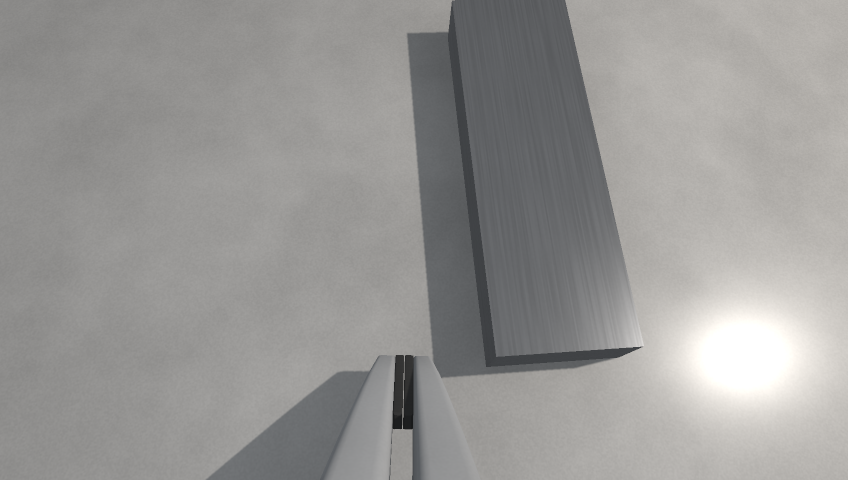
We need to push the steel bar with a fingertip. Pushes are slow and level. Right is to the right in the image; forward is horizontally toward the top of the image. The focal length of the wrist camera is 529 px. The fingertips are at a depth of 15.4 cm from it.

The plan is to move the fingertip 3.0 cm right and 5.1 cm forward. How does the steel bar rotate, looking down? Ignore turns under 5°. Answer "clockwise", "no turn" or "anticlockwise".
anticlockwise

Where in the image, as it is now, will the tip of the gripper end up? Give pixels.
(499, 204)

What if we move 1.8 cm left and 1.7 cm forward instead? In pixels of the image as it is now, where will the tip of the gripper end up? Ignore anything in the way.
(344, 302)

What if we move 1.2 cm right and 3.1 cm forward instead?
(443, 262)

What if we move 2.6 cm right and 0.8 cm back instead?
(495, 390)
